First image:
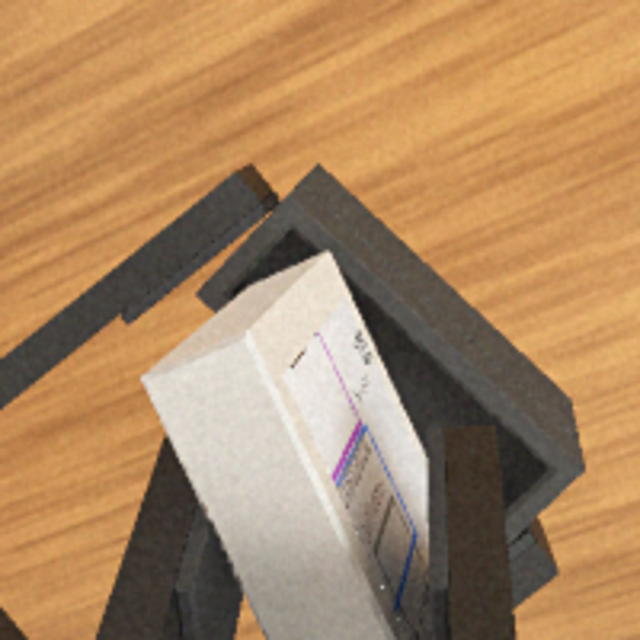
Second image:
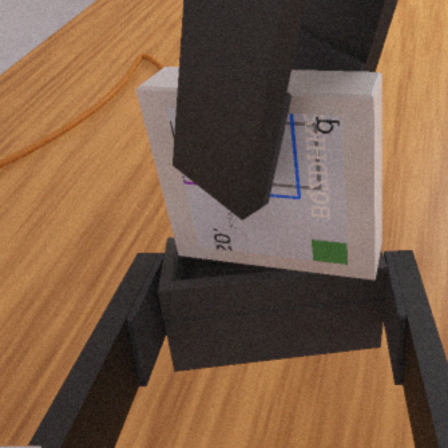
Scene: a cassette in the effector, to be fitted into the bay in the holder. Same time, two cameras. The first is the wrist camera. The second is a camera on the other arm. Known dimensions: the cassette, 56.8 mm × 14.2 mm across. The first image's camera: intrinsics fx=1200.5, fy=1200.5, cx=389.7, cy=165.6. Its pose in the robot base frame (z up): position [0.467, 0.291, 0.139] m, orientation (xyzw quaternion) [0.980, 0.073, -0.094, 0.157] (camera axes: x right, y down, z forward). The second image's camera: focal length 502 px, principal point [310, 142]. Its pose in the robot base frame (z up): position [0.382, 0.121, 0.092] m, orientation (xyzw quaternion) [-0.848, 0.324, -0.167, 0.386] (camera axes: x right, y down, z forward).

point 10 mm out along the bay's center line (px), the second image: [272, 225]
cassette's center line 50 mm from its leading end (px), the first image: [304, 565]
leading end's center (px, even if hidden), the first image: [366, 429]
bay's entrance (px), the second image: [273, 251]

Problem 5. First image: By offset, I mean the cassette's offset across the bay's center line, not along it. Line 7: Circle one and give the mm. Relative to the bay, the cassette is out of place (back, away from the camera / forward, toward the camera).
Back, away from the camera, 6.5 mm
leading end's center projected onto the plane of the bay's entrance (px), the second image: [280, 266]
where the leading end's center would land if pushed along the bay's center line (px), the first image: [369, 417]
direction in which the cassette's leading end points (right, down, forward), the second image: [0.07, 0.87, 0.49]

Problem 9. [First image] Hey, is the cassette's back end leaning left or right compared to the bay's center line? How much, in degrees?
left, 3°

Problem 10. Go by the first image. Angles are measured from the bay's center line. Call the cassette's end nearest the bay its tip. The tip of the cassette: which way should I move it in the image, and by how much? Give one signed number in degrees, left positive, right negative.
3°
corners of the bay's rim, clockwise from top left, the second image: [179, 244], [360, 228], [371, 259], [174, 278]

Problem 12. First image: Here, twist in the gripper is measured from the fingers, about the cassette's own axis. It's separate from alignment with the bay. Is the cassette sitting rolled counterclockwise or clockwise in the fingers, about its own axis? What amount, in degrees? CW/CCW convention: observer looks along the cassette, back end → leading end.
counterclockwise, 24°
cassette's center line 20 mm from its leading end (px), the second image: [272, 195]
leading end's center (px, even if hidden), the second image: [279, 251]

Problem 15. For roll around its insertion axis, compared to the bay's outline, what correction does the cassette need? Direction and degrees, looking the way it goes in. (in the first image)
Counterclockwise 22°

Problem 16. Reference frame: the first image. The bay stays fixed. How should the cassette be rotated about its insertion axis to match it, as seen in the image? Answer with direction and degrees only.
counterclockwise 22 degrees
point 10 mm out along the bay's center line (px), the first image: [384, 404]
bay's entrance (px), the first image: [389, 382]

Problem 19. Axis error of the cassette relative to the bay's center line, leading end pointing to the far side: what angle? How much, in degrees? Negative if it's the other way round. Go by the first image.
2

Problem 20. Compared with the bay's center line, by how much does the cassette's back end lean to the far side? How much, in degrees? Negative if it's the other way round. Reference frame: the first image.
-2

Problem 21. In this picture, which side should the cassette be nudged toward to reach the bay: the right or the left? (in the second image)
It should be nudged toward the left.

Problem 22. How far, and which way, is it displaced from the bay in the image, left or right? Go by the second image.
1.9 mm right

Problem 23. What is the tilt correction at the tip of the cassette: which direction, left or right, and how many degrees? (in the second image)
Left, 4°

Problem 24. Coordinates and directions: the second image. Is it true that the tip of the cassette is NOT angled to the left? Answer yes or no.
yes
